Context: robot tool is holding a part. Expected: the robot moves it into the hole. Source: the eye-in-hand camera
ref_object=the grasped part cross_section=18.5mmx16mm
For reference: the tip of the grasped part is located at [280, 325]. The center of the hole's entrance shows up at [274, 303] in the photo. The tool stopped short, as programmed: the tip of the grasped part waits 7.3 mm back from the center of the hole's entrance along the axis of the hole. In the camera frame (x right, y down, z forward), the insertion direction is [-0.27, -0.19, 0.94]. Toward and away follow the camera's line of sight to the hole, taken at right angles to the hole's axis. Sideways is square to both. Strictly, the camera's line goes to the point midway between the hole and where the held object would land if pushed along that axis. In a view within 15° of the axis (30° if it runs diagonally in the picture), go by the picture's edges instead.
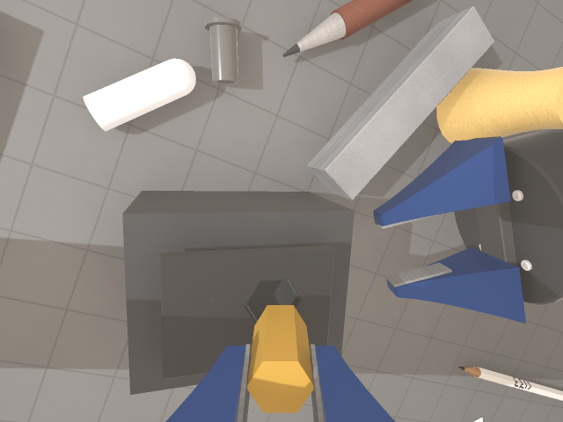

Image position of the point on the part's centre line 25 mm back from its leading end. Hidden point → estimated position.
[280, 375]

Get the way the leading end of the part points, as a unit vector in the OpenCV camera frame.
[0.00, -0.20, 0.98]

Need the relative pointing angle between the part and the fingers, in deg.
12°

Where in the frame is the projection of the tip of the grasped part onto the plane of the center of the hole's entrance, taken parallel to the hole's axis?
[275, 315]

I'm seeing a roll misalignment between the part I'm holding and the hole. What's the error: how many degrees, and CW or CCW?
3° CCW

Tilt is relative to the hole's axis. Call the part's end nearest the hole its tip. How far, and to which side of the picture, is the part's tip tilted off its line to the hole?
15° to the right

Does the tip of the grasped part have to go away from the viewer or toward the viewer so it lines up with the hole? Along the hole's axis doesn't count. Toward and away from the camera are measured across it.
Toward

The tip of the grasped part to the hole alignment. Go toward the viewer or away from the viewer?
Toward
